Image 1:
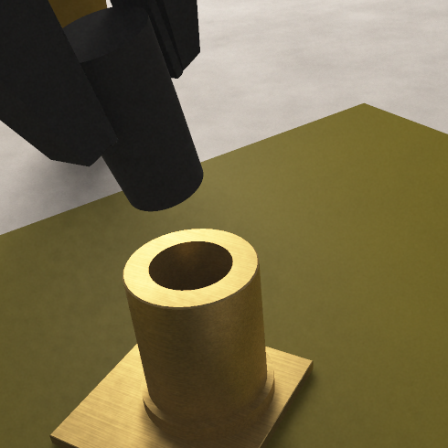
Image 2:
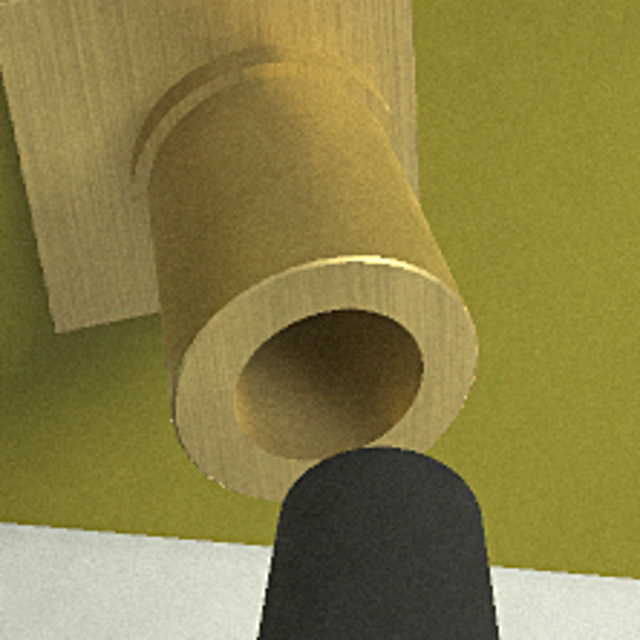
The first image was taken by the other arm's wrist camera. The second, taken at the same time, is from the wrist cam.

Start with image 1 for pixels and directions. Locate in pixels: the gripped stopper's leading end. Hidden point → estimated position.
(165, 183)
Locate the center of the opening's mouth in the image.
(190, 264)
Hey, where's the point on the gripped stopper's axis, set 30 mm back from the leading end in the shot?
(114, 74)
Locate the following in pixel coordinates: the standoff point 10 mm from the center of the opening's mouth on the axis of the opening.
(185, 231)
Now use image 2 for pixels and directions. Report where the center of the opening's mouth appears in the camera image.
(330, 386)
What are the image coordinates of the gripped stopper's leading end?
(380, 528)
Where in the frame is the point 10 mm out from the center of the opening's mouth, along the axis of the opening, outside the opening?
(350, 456)
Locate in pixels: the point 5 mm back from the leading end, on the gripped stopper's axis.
(379, 573)
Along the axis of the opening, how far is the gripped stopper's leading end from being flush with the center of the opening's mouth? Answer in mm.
22.4 mm
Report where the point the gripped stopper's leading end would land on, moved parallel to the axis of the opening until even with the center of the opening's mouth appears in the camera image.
(330, 357)
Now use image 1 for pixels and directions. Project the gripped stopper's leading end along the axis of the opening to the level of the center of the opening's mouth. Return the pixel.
(177, 260)
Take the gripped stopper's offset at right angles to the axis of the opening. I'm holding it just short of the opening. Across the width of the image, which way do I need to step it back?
To the right.
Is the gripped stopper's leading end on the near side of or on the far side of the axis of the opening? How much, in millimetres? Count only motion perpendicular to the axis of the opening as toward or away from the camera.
far side, 2.8 mm
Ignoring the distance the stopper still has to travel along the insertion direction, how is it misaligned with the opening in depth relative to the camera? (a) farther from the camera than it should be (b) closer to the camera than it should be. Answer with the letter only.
a
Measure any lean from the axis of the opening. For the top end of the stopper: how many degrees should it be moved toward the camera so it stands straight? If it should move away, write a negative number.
-9°
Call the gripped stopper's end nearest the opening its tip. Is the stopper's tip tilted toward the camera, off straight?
No.
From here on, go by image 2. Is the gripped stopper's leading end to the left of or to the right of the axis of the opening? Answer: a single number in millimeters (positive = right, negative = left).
0.9
